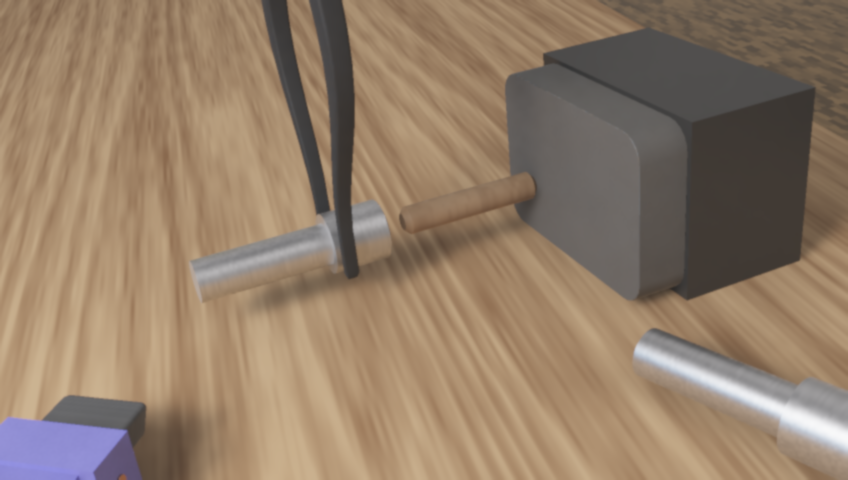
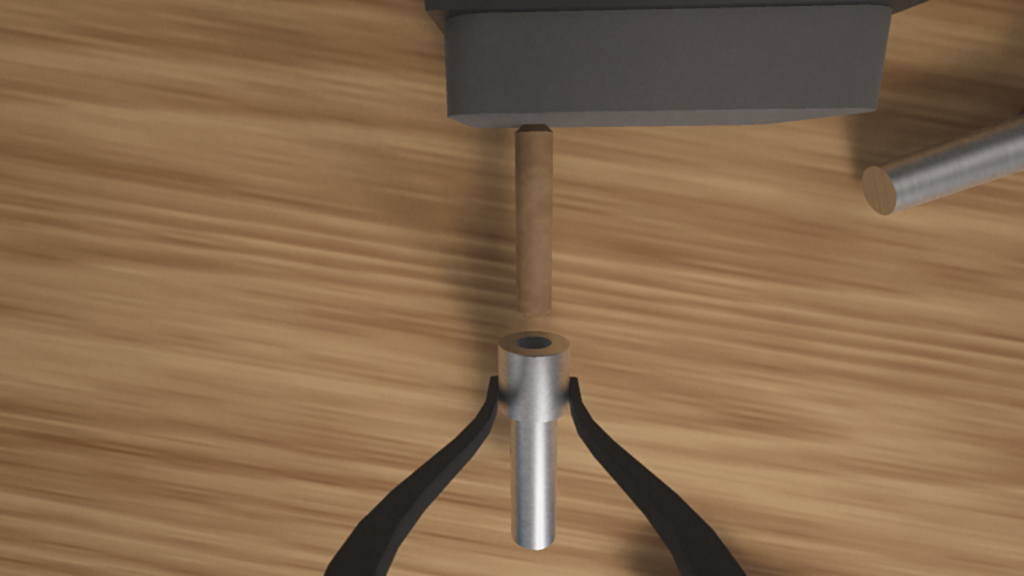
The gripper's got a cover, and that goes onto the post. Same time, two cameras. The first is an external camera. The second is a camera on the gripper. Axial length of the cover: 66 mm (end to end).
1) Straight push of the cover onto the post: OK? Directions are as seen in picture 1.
Yes. It's lined up and straight, so push it straight on.
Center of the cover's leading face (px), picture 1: (380, 228)
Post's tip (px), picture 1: (402, 221)
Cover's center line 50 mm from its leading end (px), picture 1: (242, 268)
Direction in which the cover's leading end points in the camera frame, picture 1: [0.91, -0.27, 0.32]
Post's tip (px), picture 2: (533, 315)
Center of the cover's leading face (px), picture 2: (533, 342)
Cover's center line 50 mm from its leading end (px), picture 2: (533, 490)
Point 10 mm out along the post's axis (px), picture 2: (533, 347)
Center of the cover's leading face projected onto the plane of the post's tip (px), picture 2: (533, 315)
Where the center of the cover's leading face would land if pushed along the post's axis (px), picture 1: (402, 221)
